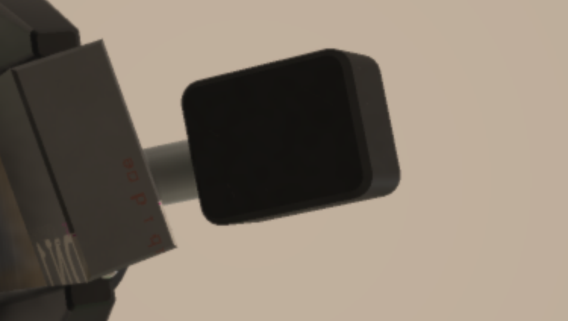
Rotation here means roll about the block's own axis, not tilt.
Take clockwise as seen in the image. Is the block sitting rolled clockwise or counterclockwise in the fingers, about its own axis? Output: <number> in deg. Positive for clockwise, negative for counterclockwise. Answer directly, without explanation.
-13
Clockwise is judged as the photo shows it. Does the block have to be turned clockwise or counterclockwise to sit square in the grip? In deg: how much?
13° clockwise
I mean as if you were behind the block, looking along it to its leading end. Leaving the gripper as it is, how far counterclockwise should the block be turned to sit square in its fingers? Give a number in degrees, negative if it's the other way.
13
